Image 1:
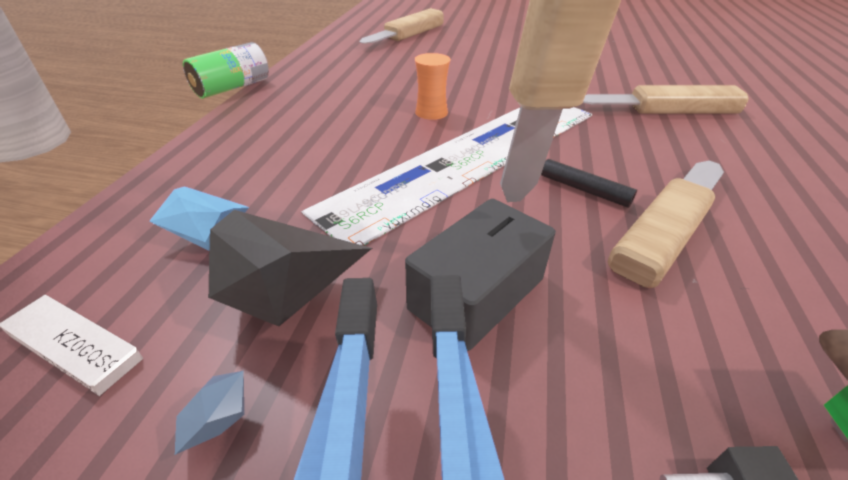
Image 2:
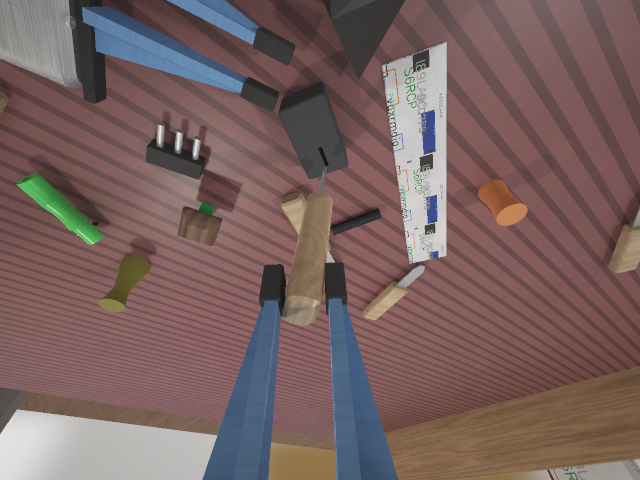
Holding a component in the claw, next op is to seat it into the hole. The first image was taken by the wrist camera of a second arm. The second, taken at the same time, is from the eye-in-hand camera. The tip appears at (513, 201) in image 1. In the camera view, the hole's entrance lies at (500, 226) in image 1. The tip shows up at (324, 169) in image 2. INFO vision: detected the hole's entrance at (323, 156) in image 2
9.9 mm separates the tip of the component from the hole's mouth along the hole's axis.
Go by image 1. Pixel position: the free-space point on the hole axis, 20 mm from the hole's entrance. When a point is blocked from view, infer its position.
(508, 180)
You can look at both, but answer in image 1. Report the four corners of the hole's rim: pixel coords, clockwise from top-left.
(486, 233), (509, 216), (514, 219), (492, 237)
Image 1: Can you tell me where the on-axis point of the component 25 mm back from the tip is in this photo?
(531, 141)
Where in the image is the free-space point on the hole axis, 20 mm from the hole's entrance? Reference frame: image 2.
(324, 172)
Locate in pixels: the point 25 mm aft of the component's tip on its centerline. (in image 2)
(320, 191)
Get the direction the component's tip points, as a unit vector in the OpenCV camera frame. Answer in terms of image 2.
[0.10, -0.71, 0.69]
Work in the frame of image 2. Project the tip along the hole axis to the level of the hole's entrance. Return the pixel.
(323, 162)
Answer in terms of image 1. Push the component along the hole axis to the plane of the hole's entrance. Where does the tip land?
(509, 223)
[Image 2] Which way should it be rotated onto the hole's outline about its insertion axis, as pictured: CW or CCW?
CCW
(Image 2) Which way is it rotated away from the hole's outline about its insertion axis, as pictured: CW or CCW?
CW
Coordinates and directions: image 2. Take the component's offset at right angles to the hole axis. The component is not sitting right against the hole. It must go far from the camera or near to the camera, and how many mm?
Near to the camera, by 4 mm.
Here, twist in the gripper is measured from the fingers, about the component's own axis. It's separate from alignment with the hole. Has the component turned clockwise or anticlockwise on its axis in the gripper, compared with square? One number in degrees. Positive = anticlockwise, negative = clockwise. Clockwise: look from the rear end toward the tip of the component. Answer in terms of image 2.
-16.3
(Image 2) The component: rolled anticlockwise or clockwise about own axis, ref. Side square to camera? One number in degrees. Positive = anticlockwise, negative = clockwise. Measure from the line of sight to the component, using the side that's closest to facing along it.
-7.2
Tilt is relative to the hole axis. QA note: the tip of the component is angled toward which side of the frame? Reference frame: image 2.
Right
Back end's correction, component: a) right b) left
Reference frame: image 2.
a
